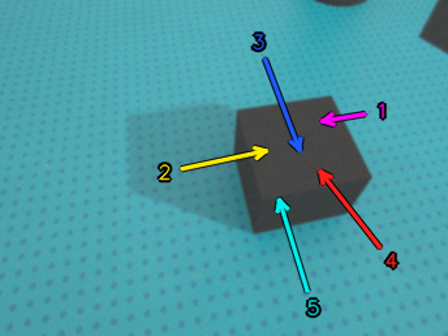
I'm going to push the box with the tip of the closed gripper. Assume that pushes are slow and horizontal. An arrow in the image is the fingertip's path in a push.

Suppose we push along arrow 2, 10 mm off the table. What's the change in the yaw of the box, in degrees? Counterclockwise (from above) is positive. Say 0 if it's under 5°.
-45
